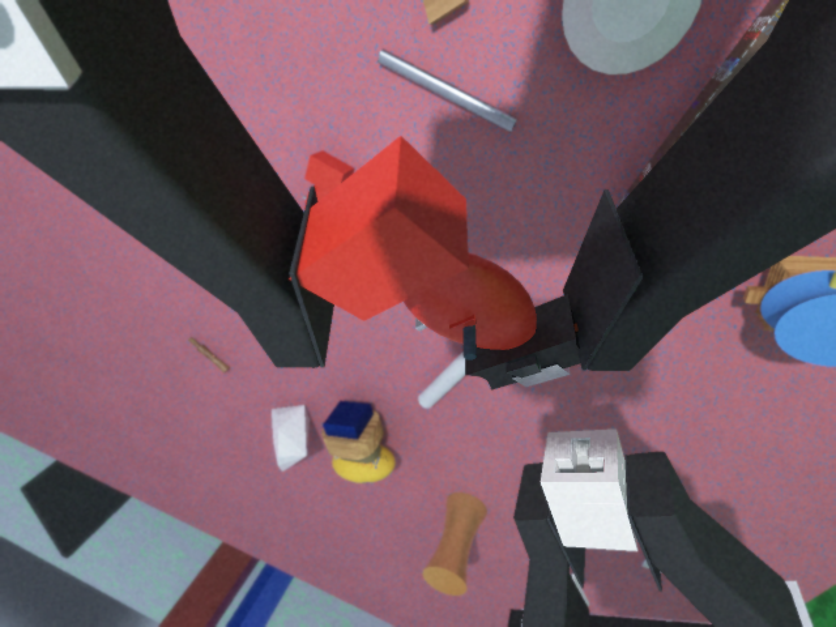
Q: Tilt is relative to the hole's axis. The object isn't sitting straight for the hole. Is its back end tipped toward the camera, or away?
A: Toward

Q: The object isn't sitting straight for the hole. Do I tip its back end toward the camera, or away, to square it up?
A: Away

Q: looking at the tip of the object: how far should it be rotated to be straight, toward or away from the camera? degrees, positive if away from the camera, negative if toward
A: -28.9°

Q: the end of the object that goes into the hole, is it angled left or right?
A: right
